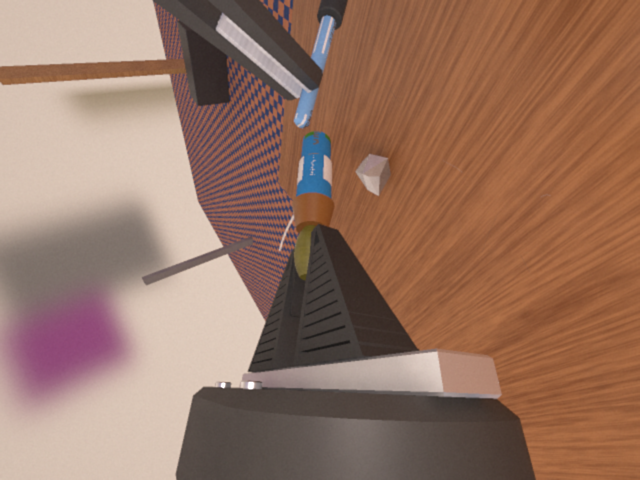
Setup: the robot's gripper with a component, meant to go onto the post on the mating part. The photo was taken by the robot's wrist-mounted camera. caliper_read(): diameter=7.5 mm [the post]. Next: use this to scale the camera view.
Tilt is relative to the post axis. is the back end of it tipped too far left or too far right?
right
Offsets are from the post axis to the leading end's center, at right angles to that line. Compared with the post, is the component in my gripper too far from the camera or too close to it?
It's too far from the camera.
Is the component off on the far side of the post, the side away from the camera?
Yes
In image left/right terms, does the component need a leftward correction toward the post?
Yes
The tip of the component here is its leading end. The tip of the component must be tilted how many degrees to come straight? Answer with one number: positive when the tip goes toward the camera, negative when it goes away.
+24°
